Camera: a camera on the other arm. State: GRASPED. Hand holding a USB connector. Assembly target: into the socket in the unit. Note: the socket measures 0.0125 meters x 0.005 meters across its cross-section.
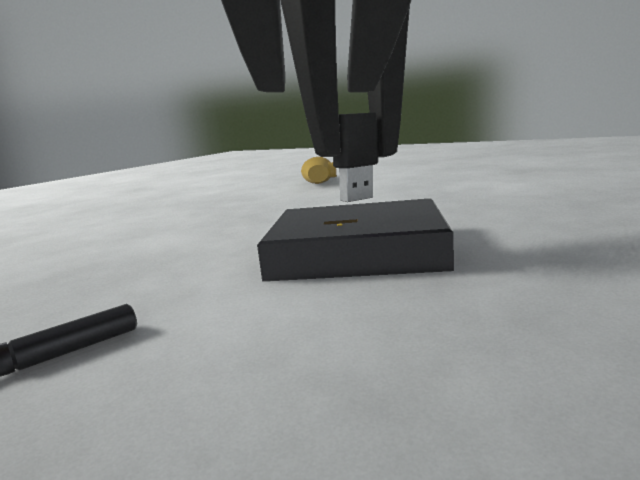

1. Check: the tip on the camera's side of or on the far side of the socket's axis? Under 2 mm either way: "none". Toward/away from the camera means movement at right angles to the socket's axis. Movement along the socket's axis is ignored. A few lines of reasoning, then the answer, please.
Tip at [356, 199], socket at [340, 221]
Gap along the axis ≈ 8.0 mm
Pushed straight in, it lands at [358, 220]
Its miss has a component of 0.4 px towards the camera
Scale that way ≈ 0.64 px/mm
Offset = 0.4 / 0.64 = 0.6 mm
=> none
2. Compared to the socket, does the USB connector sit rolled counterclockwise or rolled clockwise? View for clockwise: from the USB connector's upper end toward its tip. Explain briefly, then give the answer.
Across its tip, its midline runs from [343, 201] to [369, 196]
Matched to the socket, that would run from [340, 199] to [373, 198]
So it's rolled about 41° counterclockwise
=> Counterclockwise
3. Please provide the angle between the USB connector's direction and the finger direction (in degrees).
13
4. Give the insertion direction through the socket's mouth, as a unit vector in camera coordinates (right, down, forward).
[0.10, 0.96, 0.27]
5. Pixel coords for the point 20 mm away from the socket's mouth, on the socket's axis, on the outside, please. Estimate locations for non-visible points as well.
[335, 167]
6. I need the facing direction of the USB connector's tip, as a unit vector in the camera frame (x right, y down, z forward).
[0.04, 0.96, 0.27]
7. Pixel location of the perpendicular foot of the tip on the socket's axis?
[338, 200]
